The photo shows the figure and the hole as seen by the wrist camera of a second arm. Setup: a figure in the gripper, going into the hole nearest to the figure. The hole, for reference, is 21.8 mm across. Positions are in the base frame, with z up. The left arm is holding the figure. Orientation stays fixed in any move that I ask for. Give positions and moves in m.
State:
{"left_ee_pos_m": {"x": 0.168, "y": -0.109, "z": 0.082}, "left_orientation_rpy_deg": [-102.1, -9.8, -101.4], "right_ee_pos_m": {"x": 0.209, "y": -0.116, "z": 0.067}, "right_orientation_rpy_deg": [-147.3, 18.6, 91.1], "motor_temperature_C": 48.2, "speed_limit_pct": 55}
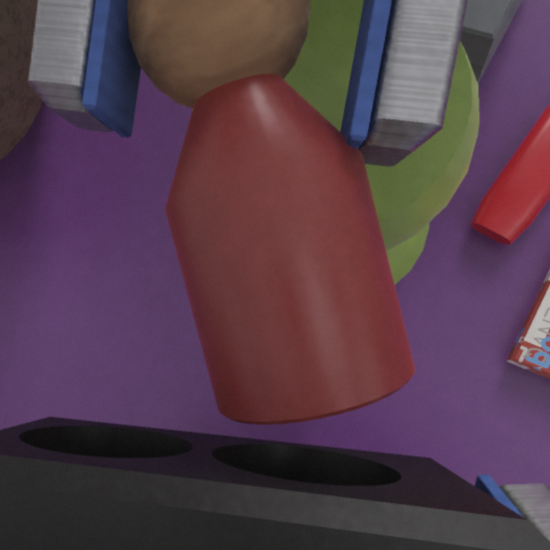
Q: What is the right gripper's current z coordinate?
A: 0.067 m
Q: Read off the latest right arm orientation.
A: [-147.3, 18.6, 91.1]
